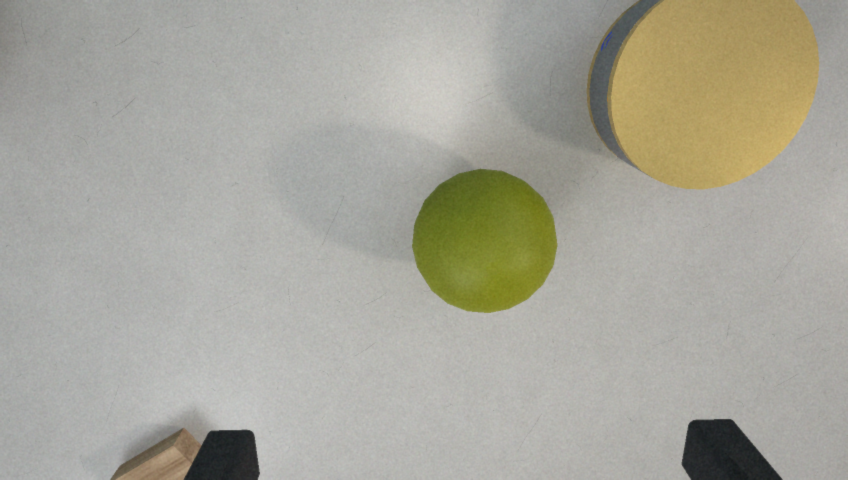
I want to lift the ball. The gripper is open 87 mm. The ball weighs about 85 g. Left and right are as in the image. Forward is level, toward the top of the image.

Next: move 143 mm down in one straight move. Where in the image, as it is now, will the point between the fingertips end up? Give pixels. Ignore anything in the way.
(440, 227)

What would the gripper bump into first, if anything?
The ball
